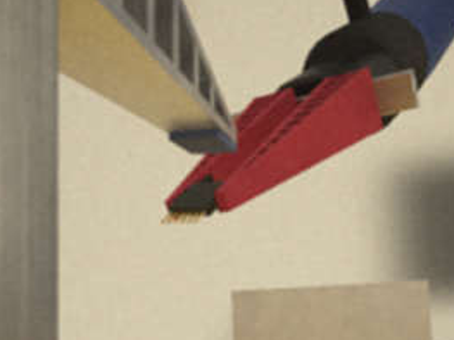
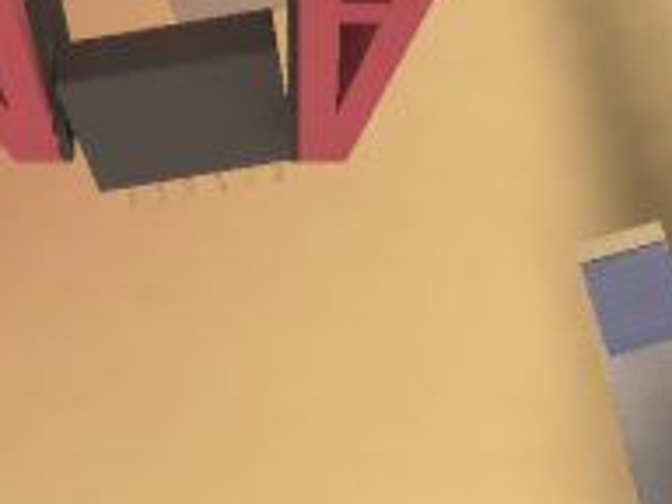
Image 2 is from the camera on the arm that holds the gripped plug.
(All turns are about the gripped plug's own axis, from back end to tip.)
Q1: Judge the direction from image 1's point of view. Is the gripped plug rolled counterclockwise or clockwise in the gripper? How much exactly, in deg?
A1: Clockwise, 9°
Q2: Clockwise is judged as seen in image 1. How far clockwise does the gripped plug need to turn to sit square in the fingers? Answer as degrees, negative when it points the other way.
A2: -9
